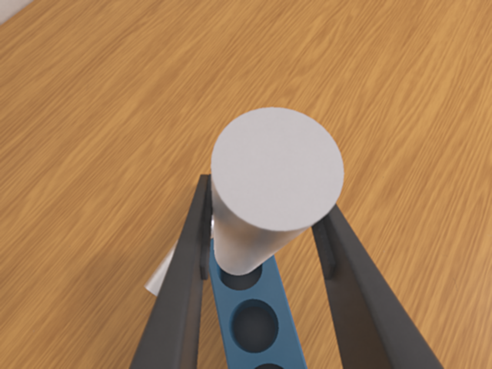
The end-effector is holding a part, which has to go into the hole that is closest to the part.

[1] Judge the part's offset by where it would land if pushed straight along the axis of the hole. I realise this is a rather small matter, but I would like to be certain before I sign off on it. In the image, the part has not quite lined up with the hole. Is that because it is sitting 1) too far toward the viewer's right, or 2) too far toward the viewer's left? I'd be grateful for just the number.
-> 1
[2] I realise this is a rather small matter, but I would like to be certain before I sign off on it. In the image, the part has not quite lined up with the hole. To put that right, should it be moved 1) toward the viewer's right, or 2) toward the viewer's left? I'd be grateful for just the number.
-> 2
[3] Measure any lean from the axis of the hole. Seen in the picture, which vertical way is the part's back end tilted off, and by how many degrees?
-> Down, 7°
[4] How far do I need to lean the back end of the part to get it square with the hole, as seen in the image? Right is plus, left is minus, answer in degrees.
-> -7°
